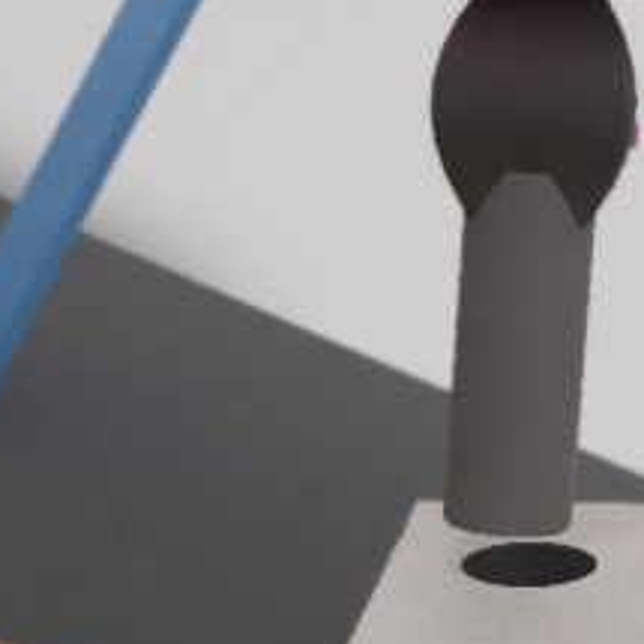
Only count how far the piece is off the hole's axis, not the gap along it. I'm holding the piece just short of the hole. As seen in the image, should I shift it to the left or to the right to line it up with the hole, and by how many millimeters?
To the right, 1 mm
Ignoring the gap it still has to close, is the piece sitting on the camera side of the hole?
Yes
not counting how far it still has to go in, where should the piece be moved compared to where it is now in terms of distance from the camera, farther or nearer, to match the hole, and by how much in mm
farther, 1 mm
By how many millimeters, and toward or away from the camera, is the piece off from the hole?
1 mm toward the camera.
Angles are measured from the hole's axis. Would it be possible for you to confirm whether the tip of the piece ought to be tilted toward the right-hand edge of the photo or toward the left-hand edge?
It ought to be tilted toward the right-hand edge.
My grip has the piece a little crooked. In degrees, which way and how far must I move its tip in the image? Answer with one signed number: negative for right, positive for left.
-5°
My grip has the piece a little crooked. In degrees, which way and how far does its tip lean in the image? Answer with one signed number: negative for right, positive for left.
5°
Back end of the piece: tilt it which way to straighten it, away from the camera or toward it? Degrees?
Toward the camera, 5°
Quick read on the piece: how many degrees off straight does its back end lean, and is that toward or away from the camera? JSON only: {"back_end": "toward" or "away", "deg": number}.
{"back_end": "away", "deg": 5}
